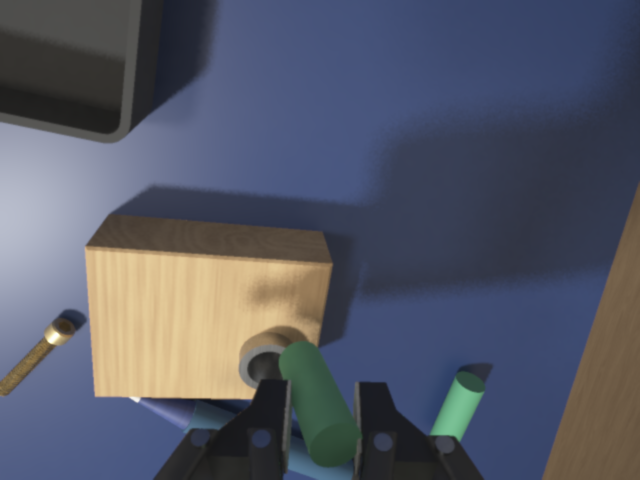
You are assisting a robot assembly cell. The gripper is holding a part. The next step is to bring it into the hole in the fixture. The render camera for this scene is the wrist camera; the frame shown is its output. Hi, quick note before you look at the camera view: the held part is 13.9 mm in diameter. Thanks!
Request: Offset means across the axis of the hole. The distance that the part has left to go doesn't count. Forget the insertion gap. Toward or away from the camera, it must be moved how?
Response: Away from the camera
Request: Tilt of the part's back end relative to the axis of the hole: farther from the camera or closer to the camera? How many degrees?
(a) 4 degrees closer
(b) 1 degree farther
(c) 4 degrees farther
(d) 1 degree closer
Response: a
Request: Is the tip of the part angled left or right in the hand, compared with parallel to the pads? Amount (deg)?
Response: Left, 18 degrees
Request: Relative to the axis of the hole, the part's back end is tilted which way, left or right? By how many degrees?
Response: Right, 9 degrees
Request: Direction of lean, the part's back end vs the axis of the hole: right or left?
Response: Right
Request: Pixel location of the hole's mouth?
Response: (268, 368)
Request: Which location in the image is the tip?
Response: (299, 359)
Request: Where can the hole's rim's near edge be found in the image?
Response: (266, 351)
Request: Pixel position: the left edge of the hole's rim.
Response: (247, 370)
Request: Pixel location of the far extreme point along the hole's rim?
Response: (270, 384)
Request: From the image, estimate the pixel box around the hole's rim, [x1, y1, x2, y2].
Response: [247, 351, 289, 384]
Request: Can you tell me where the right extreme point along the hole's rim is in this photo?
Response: (289, 366)
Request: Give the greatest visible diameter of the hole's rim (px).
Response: 43 px
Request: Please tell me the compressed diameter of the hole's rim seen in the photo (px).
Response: 33 px
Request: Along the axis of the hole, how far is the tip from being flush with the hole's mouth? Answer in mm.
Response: 9.4 mm
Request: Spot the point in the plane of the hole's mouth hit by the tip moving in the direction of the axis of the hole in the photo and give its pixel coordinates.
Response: (297, 341)
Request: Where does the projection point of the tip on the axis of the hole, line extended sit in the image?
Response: (269, 387)
